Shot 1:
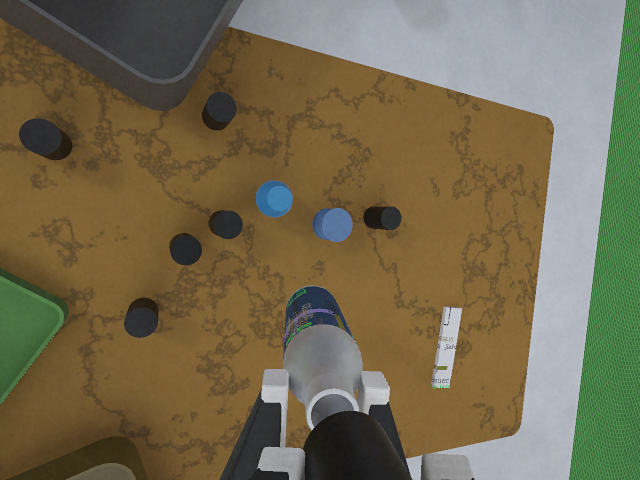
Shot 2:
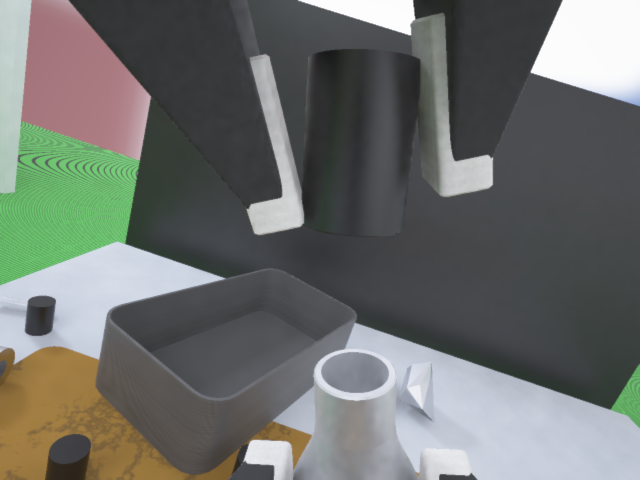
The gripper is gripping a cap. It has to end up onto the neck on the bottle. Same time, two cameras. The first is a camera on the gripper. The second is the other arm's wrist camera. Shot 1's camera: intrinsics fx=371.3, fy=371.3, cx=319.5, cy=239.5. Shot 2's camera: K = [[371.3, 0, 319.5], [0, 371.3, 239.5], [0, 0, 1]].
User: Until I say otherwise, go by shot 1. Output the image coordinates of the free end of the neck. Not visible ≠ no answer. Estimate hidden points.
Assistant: (332, 415)
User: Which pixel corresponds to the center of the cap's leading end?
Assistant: (345, 452)
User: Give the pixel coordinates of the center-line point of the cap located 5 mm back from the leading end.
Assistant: (350, 466)
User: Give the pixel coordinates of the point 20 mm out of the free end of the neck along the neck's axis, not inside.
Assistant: (340, 455)
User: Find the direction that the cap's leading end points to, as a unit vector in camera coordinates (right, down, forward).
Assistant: [-0.16, -0.08, 0.98]
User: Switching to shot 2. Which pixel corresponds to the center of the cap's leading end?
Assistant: (351, 224)
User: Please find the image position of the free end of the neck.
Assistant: (354, 370)
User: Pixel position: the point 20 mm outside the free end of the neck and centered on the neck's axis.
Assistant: (354, 283)
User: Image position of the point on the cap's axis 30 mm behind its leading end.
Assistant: (364, 71)
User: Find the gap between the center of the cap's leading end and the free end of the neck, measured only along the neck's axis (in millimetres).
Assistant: 30.4 mm
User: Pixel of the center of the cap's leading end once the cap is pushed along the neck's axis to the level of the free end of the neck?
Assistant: (352, 350)
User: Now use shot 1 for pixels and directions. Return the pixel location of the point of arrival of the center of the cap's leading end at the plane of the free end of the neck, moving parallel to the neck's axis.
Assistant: (332, 391)
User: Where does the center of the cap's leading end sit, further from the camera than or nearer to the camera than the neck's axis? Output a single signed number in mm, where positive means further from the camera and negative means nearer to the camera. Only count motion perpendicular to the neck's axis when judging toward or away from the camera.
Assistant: -7.8
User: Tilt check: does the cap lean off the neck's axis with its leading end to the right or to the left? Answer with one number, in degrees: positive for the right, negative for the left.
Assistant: -5
